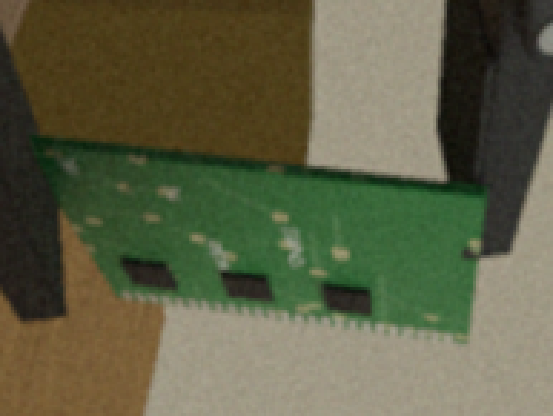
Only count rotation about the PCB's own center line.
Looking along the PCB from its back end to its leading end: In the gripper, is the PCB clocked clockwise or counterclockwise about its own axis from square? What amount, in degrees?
clockwise, 18°
